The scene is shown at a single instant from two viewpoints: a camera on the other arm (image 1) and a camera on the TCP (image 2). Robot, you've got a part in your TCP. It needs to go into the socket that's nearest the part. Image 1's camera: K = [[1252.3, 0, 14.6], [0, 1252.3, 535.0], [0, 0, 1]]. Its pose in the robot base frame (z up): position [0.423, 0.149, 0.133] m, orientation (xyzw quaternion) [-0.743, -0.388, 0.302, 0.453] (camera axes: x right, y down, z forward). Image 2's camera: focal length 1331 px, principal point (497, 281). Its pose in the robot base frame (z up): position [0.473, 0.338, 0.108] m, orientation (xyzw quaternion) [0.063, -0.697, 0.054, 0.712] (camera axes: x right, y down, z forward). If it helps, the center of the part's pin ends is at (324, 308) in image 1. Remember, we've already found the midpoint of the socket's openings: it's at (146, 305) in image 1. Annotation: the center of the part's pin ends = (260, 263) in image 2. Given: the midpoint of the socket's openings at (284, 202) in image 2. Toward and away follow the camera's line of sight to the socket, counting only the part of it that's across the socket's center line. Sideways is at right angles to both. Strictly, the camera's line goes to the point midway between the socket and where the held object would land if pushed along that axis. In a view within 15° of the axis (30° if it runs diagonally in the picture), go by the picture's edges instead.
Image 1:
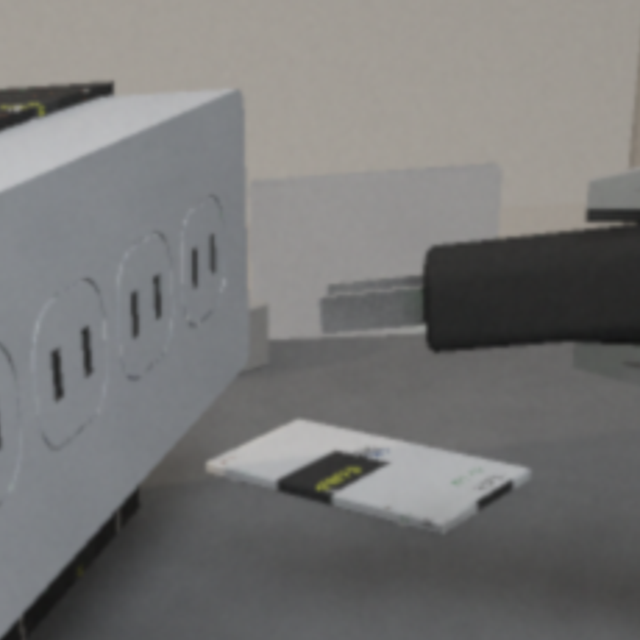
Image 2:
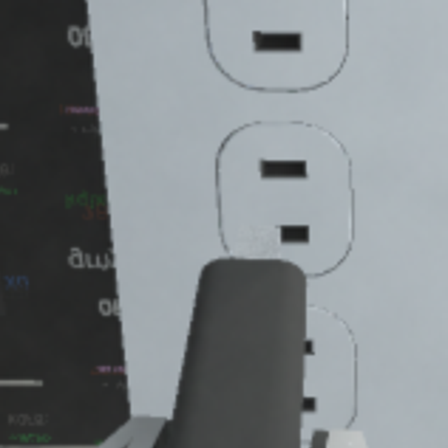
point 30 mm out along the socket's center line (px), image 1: (307, 307)
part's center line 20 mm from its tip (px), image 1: (445, 296)
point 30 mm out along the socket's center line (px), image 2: (260, 268)
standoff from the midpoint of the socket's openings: 33.4 mm
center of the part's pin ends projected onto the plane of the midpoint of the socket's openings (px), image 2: (288, 189)
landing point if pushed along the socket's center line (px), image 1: (141, 305)
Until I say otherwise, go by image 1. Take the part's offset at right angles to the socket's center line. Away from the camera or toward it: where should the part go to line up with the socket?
Away from it
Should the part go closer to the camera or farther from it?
Farther
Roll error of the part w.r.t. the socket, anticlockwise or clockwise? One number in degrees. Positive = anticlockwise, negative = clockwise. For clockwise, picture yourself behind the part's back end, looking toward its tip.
-3.9
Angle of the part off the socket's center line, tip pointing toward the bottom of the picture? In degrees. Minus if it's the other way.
6.2
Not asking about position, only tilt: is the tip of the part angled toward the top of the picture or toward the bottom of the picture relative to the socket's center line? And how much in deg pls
down, 6.2 deg
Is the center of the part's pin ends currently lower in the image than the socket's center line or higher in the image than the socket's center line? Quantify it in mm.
0.0 mm
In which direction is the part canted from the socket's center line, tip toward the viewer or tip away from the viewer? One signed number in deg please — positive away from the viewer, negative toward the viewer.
-5.4
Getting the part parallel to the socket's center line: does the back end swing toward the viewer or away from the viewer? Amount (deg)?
toward, 5.4 deg
